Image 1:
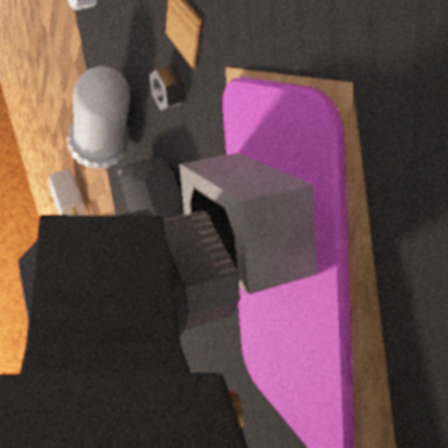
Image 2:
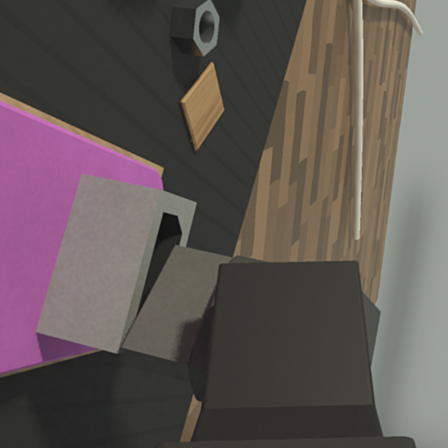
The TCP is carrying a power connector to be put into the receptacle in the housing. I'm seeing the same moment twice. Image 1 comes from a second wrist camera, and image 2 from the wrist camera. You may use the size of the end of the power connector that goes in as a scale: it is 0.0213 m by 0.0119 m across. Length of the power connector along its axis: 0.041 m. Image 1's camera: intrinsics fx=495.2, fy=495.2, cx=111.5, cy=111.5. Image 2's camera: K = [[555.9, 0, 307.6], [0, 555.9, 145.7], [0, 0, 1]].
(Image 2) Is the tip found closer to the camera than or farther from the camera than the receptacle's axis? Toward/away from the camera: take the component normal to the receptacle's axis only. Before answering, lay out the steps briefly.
Image 2: tip at (155, 309), receptacle at (161, 269)
Image 1: tip at (216, 255), receptacle at (210, 222)
Let g be the gap along the axis, d the offset away from image 2's camera, and s the offset downward in image 2
s ≈ 7.3 mm
In image 2 it looks 1.0 mm out along the axis: 0.93 g + 0.38 d - 0.01 s = 1.0
In image 1 it looks 6.9 mm across the axis (down is positive): -0.84 d + 0.54 s = 6.9
Solving: g = 2.6 mm, d = -3.5 mm
=> closer

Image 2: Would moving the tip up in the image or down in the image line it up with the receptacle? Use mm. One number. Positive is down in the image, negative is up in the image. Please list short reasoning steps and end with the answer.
Tip at (155, 309), receptacle at (161, 269)
Gap along the axis ≈ 2.6 mm
Pushed straight in, it lands at (142, 306)
Its miss has a component of 39.9 px down in the image
Scale that way ≈ 5.48 px/mm
Offset = 39.9 / 5.48 = 7.3 mm
=> -7.3

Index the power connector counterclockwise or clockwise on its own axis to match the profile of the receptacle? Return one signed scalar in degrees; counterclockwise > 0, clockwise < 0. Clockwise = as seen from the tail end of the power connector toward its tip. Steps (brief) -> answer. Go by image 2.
Across its tip, its midline runs from (128, 363) to (179, 262)
Matched to the receptacle, that would run from (140, 368) to (170, 252)
So it's rolled about 34° clockwise
=> 34
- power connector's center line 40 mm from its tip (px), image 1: (28, 305)
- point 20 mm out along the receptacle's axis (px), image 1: (126, 243)
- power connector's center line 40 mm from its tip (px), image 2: (368, 361)
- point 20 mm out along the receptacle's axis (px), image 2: (258, 291)
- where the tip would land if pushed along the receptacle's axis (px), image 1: (227, 252)

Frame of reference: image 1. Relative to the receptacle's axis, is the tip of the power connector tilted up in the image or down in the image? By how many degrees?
0 degrees
